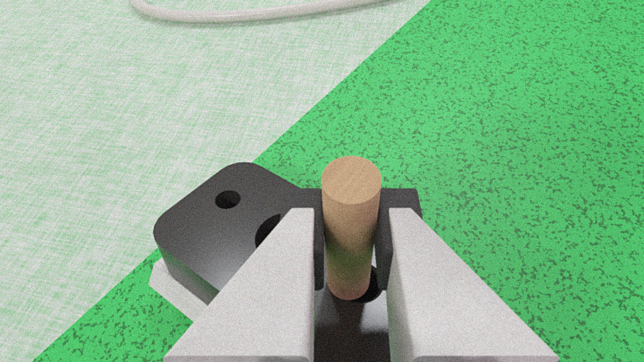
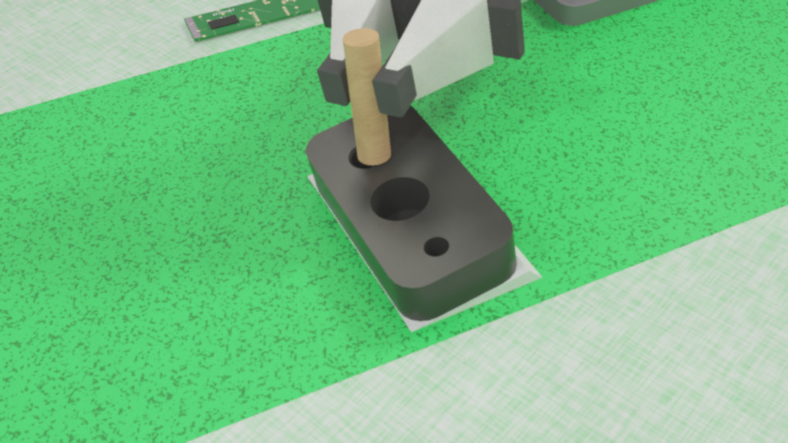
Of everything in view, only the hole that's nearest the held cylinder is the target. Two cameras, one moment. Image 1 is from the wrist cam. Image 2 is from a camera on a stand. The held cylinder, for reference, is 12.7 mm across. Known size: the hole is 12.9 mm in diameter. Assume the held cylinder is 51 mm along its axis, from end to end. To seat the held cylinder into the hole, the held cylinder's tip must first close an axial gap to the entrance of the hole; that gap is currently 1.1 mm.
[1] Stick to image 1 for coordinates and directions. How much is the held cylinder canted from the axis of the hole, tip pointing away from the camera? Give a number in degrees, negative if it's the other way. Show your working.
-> If it were straight, the held cylinder would be seen about 33° from end-on
It's seen about 24° from end-on
Its tail end leans 33 - 24 = 9° closer to the camera, so its tip points farther from the camera
So: 9
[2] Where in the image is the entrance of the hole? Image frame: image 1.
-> (359, 281)
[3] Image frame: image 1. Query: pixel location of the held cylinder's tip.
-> (348, 279)
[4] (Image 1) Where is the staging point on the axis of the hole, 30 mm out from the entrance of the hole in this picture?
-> (365, 217)
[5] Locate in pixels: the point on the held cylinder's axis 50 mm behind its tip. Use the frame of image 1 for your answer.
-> (351, 181)
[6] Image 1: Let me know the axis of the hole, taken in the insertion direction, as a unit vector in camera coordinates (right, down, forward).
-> [0.00, 0.70, 0.71]
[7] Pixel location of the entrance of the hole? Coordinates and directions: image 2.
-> (367, 155)
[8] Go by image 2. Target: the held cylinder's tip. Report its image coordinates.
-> (374, 155)
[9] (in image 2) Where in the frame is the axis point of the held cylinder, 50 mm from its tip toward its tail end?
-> (360, 39)
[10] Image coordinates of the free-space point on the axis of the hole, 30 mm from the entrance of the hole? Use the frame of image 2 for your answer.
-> (351, 95)
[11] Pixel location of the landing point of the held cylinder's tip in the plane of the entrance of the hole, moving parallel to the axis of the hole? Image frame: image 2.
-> (374, 157)
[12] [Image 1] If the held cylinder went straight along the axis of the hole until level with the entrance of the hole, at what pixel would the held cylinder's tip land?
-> (348, 281)
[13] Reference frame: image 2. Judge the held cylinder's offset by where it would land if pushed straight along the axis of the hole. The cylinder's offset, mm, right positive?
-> 2.7 mm
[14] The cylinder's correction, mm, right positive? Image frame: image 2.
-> -2.7 mm
